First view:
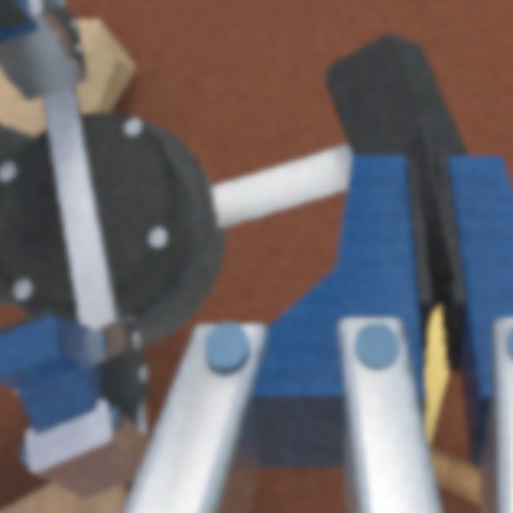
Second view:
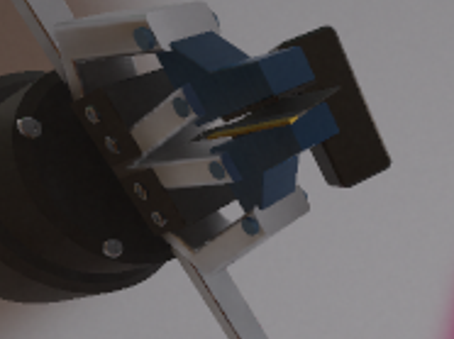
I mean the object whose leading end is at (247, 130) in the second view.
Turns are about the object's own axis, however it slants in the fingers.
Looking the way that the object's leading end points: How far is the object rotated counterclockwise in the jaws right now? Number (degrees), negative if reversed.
9
